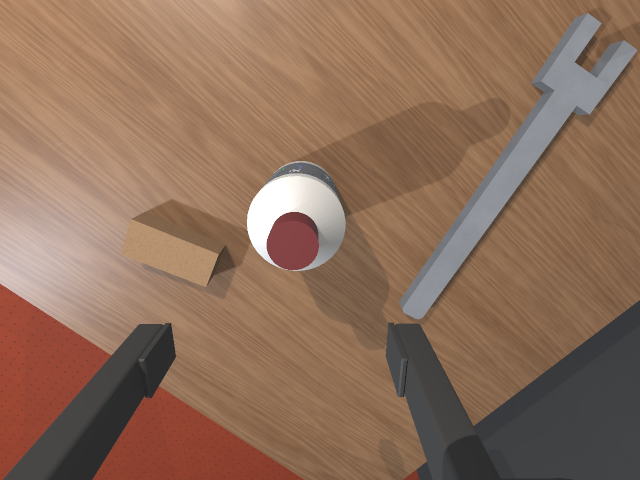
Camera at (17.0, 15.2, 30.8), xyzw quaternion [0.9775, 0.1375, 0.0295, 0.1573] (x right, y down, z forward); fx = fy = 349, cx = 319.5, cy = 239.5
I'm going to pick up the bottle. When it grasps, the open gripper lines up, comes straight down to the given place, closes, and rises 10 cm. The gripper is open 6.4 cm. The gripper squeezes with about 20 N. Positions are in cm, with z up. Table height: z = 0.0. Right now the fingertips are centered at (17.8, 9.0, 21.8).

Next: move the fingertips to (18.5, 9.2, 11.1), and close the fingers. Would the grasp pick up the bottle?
Yes.

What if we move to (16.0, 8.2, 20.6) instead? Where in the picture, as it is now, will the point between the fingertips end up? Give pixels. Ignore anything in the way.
(226, 326)
